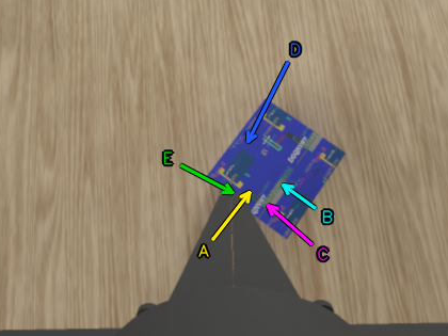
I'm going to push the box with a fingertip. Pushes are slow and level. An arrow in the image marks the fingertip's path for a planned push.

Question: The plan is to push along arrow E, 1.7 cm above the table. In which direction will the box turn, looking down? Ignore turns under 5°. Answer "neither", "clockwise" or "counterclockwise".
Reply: counterclockwise
